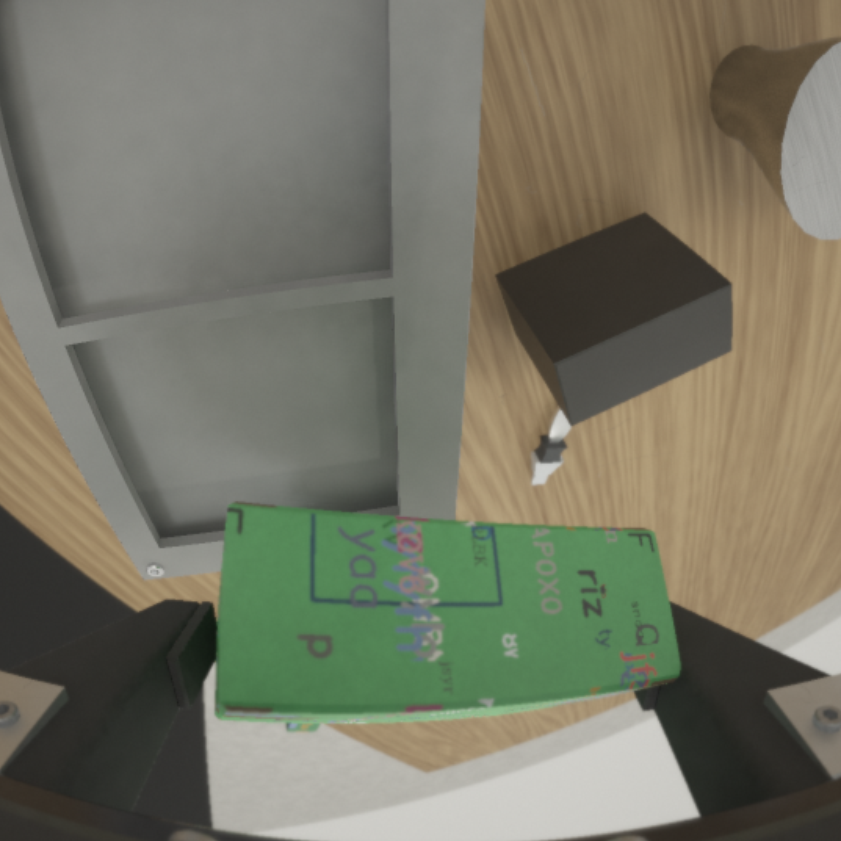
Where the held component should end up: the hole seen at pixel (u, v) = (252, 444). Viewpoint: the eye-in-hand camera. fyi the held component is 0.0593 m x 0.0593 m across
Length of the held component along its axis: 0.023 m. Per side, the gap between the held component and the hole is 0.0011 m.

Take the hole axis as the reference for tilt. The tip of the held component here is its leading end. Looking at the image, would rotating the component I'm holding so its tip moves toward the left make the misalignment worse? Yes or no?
No
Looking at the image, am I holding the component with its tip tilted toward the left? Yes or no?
No
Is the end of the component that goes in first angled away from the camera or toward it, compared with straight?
toward
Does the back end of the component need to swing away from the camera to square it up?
No
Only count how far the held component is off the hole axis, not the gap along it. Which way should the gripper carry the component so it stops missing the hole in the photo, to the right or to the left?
It should carry it to the left.
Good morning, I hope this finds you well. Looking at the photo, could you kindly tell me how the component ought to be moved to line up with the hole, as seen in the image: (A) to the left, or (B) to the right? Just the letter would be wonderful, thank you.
A
